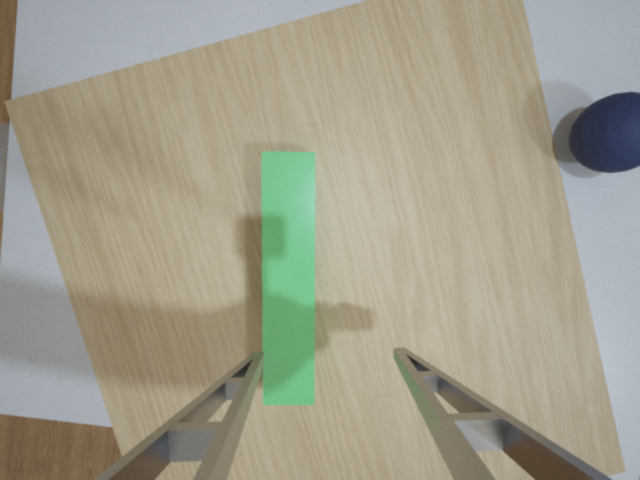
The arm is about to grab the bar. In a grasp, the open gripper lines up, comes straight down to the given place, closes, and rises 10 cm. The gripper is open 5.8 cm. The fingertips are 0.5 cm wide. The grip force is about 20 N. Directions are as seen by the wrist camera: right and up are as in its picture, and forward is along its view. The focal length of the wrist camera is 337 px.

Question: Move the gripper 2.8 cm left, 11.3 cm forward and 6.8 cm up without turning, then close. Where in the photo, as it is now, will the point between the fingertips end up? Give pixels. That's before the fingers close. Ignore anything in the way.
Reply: (289, 218)

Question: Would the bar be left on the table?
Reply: No.

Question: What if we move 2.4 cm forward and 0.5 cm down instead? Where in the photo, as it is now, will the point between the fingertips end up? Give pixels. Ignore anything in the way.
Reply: (327, 348)

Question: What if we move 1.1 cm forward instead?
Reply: (328, 347)
